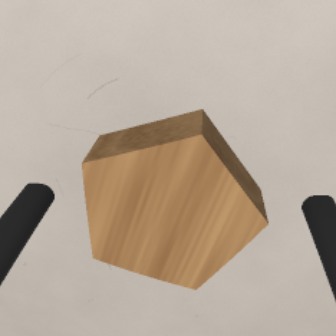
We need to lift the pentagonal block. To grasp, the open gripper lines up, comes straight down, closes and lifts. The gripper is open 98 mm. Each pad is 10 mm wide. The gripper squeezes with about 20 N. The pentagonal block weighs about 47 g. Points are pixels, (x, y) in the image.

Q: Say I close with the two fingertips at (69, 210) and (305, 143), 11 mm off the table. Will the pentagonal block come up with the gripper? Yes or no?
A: Yes
